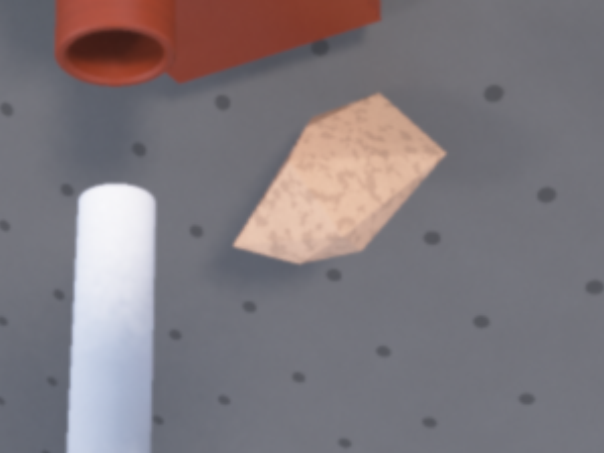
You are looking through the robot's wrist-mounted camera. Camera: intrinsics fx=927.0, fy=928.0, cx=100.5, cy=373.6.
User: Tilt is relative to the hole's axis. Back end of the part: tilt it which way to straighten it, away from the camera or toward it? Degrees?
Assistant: Away from the camera, 7°

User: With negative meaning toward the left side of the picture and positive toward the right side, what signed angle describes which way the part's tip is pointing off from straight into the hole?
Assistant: +2°

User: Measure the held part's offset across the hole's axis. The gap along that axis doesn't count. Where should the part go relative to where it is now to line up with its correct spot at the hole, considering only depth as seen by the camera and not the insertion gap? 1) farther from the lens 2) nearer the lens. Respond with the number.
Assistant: 2

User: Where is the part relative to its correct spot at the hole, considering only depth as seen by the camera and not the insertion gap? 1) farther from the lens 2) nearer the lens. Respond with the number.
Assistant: 1
